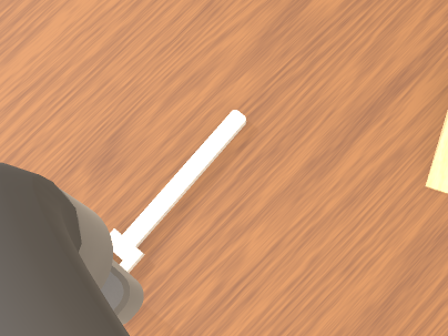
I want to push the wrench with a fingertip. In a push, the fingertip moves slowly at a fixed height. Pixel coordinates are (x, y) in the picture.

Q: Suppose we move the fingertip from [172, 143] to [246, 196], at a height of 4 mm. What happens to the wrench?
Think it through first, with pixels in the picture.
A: In the picture, it goes mostly right.
The center of mass is at [166, 199].
The push's line passes above the center of mass.
Pushing right, above the center of mass, turns it clockwise.
Answer: It slides, and turns clockwise by about 35° (seen from above).
